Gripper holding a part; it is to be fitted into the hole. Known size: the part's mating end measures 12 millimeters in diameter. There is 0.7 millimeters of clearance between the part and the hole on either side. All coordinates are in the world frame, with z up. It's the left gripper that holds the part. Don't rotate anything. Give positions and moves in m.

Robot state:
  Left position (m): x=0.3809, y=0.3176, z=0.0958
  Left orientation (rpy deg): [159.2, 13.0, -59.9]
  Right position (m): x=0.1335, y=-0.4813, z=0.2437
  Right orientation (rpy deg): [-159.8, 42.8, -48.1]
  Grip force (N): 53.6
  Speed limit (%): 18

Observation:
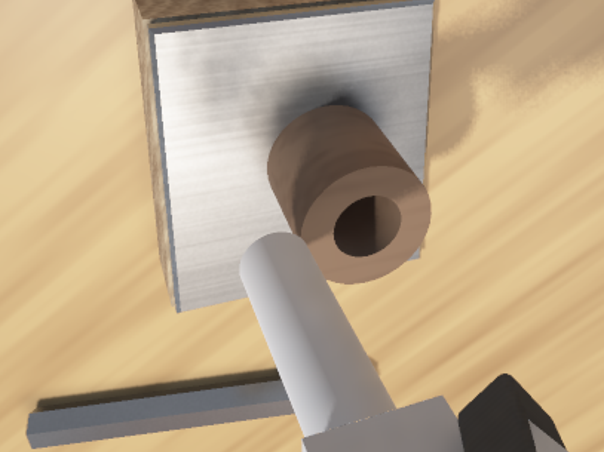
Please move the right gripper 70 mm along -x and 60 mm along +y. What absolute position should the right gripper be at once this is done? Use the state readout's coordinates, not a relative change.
x=0.0635, y=-0.4213, z=0.2437
